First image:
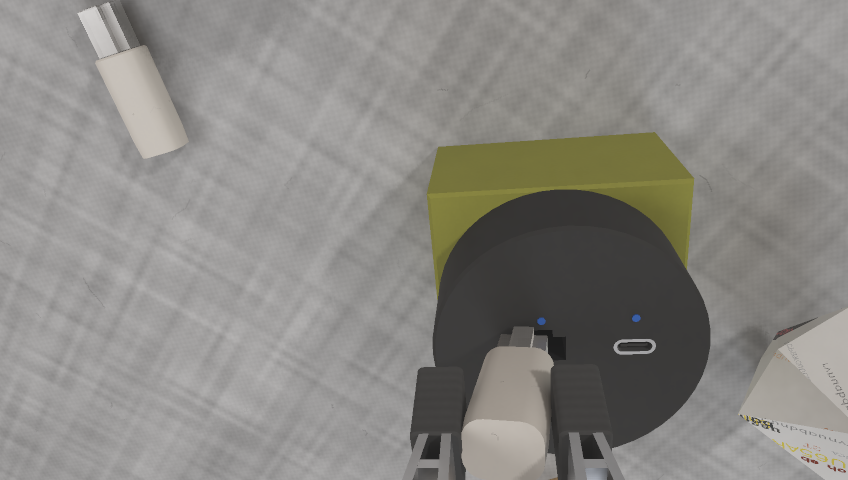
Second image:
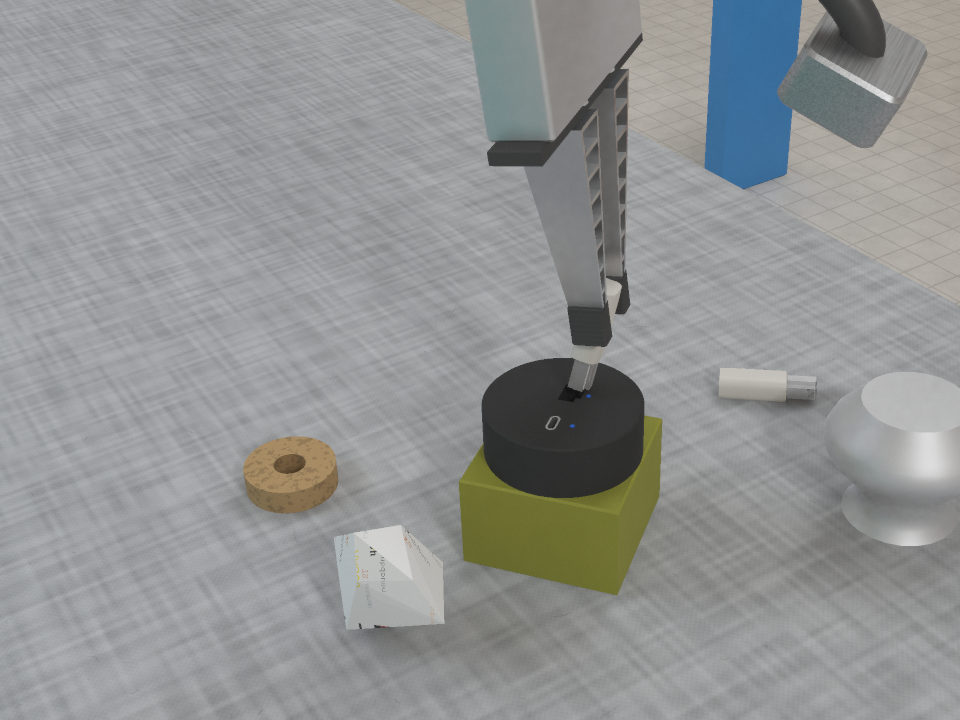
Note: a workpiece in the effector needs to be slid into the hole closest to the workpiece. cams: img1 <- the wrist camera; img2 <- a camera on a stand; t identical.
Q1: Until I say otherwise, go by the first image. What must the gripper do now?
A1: Swing the workpiece's back end 6 degrees right and 12 degrees farther from the camera, pivoting on its leading end. Shift the workpiece 0.004 m right and 0.003 m farther from the camera. Then guide it straight in.
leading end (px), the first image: (524,346)
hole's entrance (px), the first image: (542,349)
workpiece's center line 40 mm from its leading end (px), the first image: (507,426)
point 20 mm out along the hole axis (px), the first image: (548,399)
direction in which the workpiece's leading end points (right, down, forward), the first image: [0.23, -0.23, 0.95]
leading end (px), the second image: (578,384)
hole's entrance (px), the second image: (569,393)
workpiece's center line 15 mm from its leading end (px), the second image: (586,354)
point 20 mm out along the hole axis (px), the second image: (569,354)
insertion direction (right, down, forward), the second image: [0.04, 0.84, 0.55]
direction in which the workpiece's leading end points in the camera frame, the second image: [-0.19, 0.84, 0.50]
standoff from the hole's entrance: 0.002 m
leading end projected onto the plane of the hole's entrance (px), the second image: (578,388)
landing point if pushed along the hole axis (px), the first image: (524,341)
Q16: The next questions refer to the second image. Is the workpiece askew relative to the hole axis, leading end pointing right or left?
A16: left
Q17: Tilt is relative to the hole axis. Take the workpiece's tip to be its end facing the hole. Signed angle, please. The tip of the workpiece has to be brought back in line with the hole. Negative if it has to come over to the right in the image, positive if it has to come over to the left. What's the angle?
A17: -13°
